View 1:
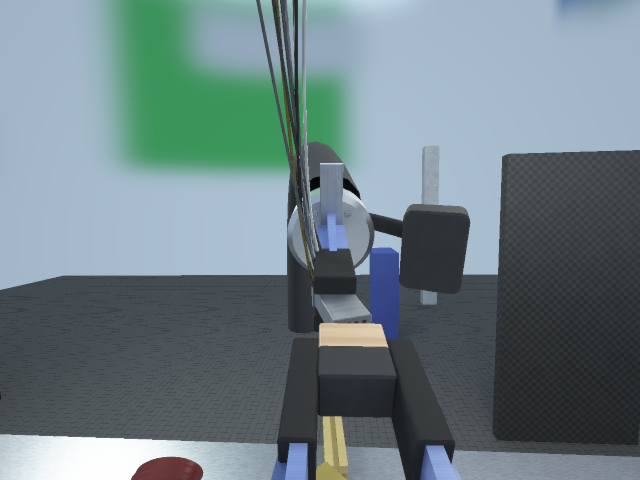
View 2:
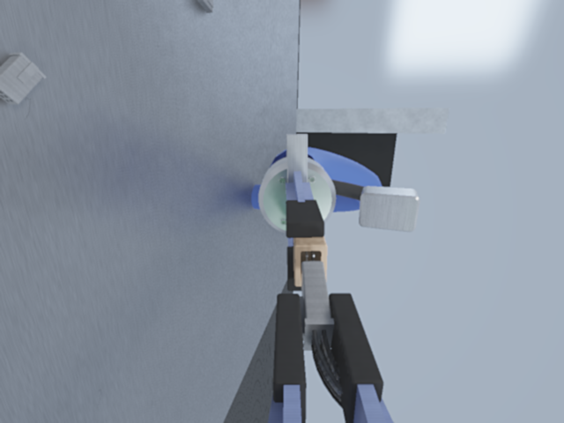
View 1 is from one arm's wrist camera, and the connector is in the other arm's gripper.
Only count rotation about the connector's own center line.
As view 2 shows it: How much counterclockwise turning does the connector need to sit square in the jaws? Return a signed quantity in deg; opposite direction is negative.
0
